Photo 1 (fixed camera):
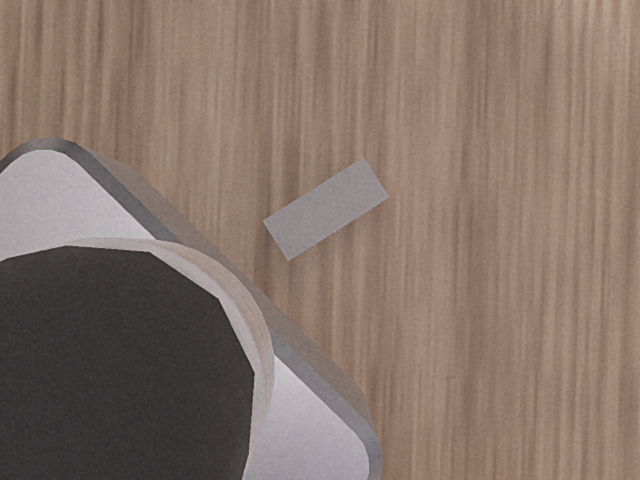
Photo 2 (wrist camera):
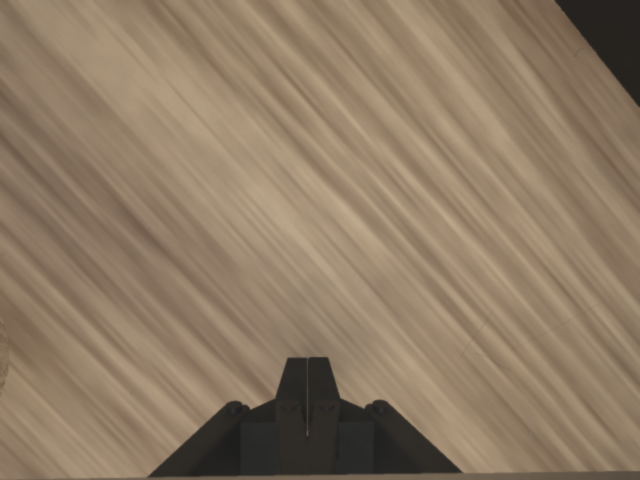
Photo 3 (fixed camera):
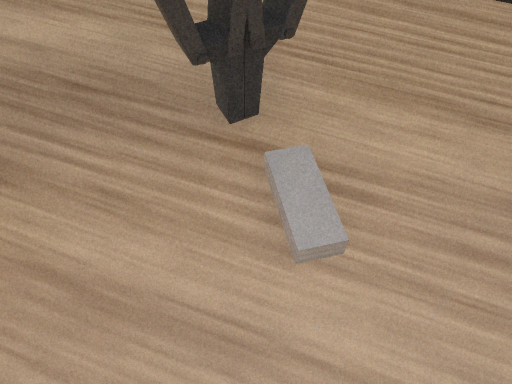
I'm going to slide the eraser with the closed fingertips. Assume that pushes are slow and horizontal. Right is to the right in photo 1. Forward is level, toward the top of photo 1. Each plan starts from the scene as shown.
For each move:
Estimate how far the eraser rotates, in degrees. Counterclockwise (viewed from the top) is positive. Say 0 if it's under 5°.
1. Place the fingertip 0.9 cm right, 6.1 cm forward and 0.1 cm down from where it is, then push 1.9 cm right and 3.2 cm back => 42
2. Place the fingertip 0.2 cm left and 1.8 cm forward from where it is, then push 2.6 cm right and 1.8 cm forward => 0
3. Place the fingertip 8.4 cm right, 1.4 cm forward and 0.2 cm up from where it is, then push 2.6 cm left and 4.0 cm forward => 32
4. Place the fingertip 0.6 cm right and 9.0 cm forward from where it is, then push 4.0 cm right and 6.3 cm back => 52
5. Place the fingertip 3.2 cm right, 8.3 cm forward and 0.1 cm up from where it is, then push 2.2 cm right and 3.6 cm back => -39
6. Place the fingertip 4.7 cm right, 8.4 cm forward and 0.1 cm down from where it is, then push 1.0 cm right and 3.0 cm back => -35
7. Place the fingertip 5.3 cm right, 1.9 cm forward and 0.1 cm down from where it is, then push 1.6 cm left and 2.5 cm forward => -23
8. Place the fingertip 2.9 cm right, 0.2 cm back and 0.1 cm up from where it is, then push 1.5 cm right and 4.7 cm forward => -25
